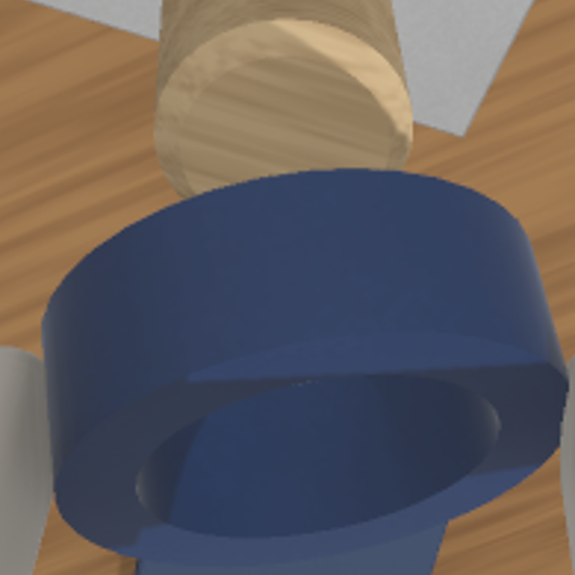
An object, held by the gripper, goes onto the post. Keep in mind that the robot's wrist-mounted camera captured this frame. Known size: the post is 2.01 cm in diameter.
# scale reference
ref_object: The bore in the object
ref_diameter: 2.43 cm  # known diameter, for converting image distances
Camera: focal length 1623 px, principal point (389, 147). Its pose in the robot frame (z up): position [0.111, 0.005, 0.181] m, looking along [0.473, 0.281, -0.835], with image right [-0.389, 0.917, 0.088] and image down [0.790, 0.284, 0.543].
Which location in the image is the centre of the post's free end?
(285, 147)
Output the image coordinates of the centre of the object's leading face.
(292, 307)
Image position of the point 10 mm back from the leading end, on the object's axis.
(316, 437)
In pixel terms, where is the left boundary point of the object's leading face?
(44, 347)
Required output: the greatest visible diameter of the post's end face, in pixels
210 px
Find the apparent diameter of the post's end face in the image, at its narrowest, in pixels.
176 px
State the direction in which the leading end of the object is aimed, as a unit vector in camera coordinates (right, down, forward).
[-0.19, -0.81, 0.55]
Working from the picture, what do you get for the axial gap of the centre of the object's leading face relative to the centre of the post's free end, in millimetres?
14.8 mm
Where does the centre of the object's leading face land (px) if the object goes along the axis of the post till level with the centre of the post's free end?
(285, 188)
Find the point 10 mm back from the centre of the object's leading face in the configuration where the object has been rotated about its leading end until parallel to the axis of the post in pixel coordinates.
(298, 404)
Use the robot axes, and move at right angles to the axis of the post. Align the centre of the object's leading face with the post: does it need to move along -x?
yes
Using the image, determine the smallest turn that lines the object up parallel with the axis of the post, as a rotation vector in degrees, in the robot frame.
[15, -18, 0]
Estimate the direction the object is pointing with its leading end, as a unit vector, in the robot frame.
[-0.30, -0.25, -0.92]
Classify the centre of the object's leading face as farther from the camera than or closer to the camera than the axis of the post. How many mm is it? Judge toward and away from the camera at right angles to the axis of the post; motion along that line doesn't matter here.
farther, 3.8 mm
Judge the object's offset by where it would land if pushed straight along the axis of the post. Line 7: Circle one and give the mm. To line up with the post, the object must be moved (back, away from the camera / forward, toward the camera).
Forward, toward the camera, 3.8 mm
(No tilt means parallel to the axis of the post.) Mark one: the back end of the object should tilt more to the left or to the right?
left
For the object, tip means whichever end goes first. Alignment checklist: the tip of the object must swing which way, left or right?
right
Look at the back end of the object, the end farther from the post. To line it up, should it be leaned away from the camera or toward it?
Toward it
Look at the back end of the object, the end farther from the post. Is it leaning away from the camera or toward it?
Away
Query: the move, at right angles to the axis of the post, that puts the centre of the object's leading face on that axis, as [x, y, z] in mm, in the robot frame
[-3.6, -1.4, 0.0]
